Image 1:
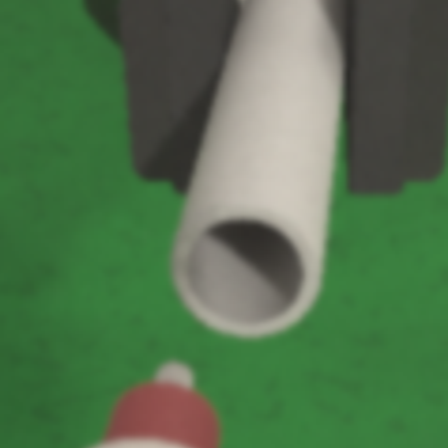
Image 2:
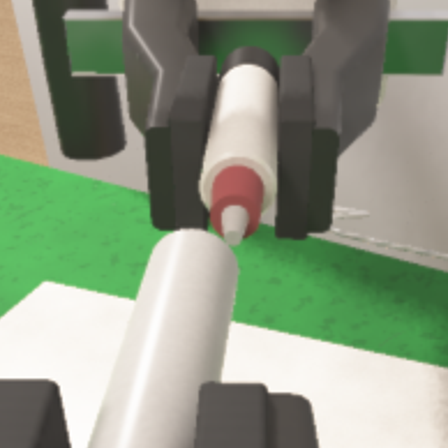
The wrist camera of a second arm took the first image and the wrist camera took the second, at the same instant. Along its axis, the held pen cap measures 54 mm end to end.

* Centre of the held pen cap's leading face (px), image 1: x=245, y=272
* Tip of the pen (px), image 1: x=174, y=377
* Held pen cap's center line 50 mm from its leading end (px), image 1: x=293, y=24
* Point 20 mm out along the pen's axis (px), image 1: x=200, y=238
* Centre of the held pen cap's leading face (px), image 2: x=194, y=268
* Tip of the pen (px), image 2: x=232, y=238
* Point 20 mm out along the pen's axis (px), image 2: x=223, y=323
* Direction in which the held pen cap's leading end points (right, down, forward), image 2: [0.11, -0.65, 0.75]
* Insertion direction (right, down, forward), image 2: [0.07, -0.66, 0.75]
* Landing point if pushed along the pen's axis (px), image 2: x=201, y=225
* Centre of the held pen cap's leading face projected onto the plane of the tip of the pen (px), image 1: x=235, y=354

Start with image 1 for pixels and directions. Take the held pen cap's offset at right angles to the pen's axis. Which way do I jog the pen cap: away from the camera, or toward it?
away

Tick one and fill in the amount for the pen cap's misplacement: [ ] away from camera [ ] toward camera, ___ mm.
Toward camera, 2.6 mm

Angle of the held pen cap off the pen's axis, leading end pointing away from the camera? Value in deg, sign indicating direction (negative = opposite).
1.0

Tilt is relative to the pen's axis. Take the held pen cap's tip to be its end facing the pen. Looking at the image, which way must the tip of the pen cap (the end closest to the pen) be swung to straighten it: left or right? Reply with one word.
right

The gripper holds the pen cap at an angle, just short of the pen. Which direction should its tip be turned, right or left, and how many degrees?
Right, 2.0 degrees

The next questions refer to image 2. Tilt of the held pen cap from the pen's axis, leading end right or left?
Right

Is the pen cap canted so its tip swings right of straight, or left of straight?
Right
